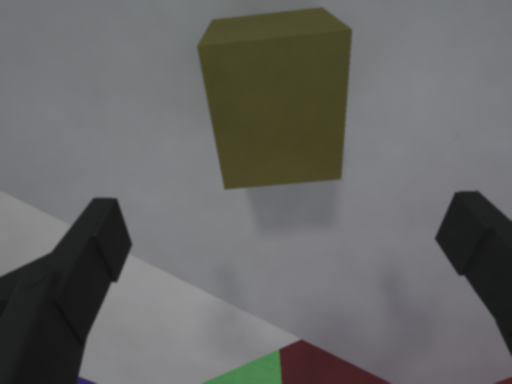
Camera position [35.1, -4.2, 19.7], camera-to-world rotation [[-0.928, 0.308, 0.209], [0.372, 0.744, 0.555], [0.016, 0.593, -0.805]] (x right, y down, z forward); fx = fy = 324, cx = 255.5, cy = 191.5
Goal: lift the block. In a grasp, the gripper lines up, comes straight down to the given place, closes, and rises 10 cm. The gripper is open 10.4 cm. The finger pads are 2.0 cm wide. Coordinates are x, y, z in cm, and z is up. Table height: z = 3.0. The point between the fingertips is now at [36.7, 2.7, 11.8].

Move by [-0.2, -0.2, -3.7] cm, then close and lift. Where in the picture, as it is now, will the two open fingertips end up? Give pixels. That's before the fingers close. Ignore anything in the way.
[154, 157] and [406, 153]

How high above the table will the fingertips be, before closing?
5.1 cm

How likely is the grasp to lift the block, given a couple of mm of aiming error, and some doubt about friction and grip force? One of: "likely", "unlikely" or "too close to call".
too close to call

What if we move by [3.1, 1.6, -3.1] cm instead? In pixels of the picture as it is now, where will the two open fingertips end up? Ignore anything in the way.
[109, 220] and [340, 216]

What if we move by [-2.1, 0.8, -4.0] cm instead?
[207, 157] and [451, 153]

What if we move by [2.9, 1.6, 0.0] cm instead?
[87, 274] and [365, 269]

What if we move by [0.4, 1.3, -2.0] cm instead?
[151, 214] and [410, 209]

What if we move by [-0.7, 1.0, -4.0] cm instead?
[181, 172] and [417, 167]

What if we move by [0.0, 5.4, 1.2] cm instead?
[199, 339] and [465, 333]

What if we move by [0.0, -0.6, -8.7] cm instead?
[169, 104] and [364, 100]
